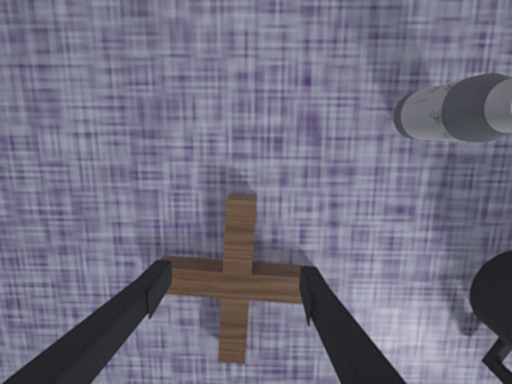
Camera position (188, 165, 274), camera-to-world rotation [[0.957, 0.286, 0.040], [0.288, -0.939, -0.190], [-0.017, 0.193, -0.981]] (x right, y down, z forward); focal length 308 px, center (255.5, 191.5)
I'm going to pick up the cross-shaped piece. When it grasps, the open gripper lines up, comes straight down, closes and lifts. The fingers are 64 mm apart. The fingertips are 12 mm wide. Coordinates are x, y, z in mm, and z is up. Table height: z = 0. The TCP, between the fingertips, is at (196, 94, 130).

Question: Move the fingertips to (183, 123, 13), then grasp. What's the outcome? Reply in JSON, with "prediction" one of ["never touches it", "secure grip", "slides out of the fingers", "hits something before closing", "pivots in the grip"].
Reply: {"prediction": "never touches it"}

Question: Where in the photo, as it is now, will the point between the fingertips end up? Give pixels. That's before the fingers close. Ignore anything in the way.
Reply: (241, 177)

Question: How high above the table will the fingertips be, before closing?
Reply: 13 mm

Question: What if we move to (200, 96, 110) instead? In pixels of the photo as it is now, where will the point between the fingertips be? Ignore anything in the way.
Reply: (247, 257)

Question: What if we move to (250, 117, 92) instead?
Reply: (335, 237)

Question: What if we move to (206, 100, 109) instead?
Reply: (258, 252)

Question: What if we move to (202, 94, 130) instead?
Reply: (247, 277)
